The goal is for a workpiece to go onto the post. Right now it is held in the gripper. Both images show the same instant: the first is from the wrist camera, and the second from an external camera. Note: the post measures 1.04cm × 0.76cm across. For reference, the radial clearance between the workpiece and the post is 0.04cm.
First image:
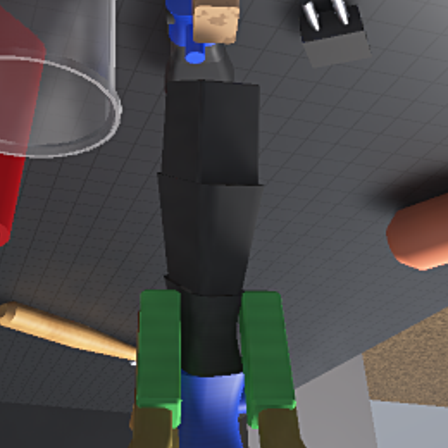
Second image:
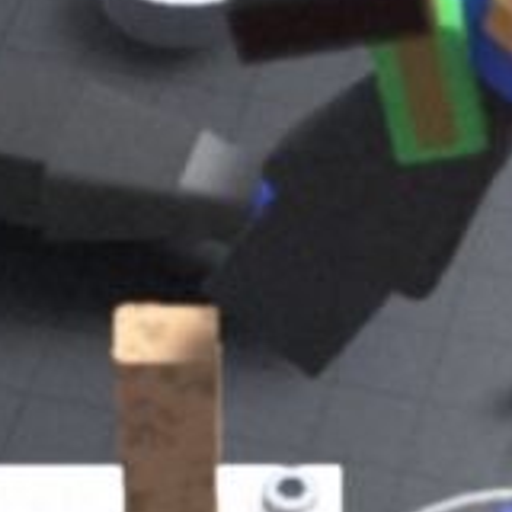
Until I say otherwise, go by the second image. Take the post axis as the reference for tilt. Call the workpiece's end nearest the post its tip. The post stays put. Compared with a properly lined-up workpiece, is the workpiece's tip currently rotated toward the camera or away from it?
The tip is rotated 2.9° away from the camera.
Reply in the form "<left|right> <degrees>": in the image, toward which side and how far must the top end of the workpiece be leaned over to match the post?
left 29.1
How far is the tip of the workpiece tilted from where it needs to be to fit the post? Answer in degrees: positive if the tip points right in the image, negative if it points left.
-29.1°
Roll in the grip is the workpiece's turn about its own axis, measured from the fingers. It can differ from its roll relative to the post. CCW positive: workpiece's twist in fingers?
-24.2°
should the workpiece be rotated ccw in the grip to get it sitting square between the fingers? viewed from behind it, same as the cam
yes
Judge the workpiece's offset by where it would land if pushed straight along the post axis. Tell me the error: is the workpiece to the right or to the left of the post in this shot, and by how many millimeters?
To the right, 11.3 millimeters
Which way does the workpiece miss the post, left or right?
right
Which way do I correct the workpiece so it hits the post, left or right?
left
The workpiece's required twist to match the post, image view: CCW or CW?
CCW
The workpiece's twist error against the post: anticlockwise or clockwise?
The twist error is clockwise.
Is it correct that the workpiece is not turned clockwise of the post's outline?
No
